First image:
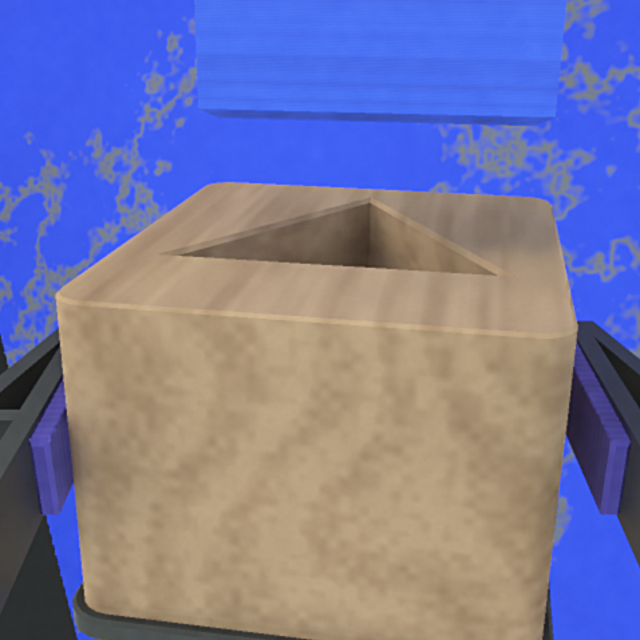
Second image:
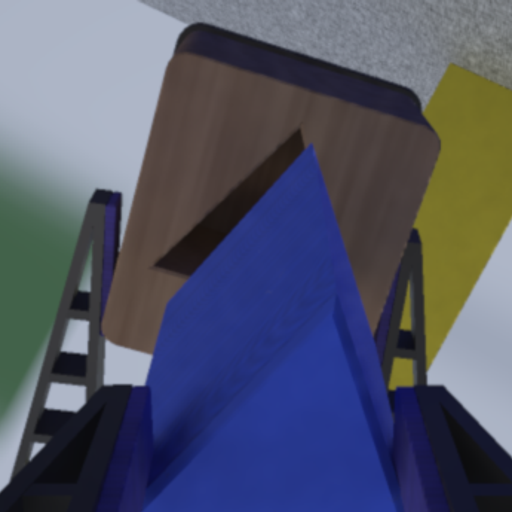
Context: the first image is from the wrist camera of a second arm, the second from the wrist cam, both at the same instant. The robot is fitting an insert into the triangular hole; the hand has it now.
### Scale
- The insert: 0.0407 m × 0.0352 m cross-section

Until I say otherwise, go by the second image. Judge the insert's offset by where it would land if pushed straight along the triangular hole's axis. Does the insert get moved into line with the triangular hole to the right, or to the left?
left

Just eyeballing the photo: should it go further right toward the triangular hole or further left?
It should go further left.

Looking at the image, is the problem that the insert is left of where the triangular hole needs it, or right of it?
It's right of it.

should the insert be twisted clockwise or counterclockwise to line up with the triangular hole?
clockwise

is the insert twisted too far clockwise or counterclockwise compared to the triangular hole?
counterclockwise
